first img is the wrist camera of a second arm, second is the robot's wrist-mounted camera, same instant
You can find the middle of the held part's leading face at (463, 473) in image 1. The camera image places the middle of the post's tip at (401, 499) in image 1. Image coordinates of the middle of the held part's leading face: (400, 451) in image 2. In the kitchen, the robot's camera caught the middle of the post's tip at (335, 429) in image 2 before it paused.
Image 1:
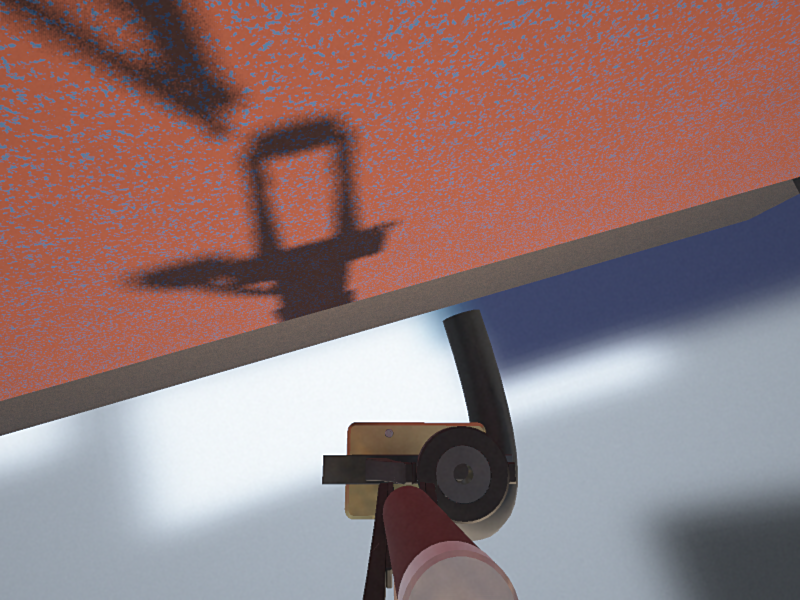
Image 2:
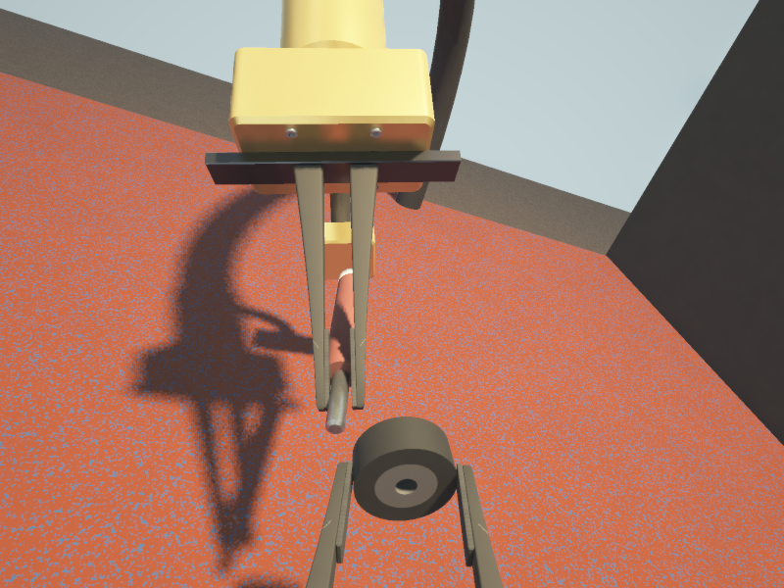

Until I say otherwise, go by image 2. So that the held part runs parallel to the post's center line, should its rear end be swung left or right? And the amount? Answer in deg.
Left, 5°

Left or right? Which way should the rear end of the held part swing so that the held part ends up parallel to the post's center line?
Left
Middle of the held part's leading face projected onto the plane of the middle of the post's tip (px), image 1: (464, 474)
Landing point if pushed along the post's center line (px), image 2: (400, 445)
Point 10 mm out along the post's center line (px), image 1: (399, 495)
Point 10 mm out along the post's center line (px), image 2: (332, 452)
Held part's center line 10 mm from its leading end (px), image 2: (404, 475)
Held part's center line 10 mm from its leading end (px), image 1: (460, 471)

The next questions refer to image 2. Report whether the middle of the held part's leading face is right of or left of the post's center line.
Right

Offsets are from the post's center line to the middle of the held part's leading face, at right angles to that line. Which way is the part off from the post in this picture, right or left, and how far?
Right, 21.9 mm

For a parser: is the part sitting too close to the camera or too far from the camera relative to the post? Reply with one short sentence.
It is too far from the camera.
